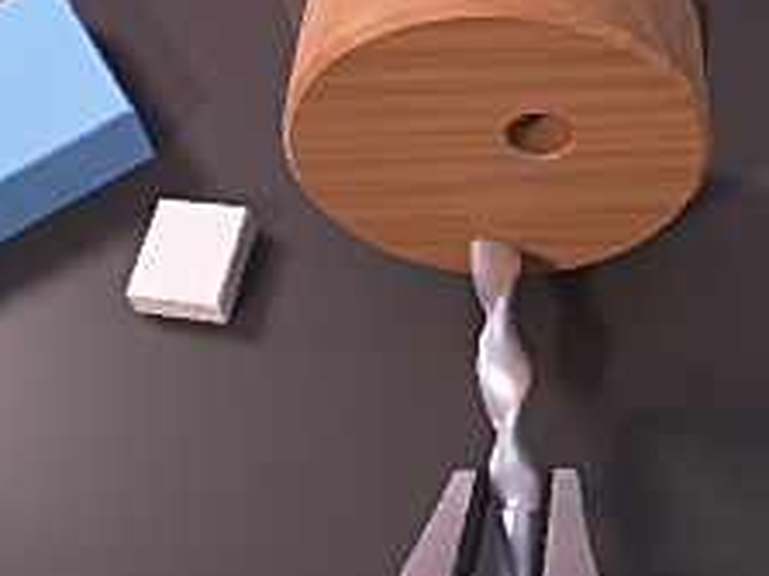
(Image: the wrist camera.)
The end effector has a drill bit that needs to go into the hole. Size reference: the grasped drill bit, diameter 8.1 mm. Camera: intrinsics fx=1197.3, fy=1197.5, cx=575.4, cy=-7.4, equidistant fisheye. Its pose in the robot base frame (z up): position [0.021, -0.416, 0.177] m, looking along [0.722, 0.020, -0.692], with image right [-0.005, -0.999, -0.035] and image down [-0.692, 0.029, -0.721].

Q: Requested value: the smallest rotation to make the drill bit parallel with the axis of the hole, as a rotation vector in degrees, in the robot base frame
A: [0, 0, -6]

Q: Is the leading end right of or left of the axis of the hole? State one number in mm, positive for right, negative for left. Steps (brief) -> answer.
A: Leading end at (494, 247), hole at (539, 137)
Gap along the axis ≈ 0.5 mm
Pushed straight in, it lands at (494, 244)
Its miss has a component of 41.9 px left
Scale that way ≈ 6.55 px/mm
Offset = 41.9 / 6.55 = 6.4 mm
So: -6.4

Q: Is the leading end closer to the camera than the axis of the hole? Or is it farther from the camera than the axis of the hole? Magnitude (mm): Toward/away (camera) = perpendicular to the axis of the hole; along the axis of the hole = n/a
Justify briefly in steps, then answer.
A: Leading end at (494, 247), hole at (539, 137)
Gap along the axis ≈ 0.5 mm
Pushed straight in, it lands at (494, 244)
Its miss has a component of 108.3 px farther from the camera
Scale that way ≈ 3.88 px/mm
Offset = 108.3 / 3.88 = 27.9 mm
So: farther, 27.9 mm

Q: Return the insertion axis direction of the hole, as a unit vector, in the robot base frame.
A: [1.00, 0.00, 0.00]

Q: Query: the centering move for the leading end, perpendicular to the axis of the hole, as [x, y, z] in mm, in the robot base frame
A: [0.0, -9.0, 27.2]

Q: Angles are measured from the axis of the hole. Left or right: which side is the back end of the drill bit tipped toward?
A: Right

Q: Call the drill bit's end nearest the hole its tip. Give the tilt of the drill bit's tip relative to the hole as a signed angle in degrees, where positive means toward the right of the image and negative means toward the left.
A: -6°
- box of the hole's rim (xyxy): [506, 116, 573, 158]
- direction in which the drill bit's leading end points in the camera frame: [-0.11, -0.68, 0.72]
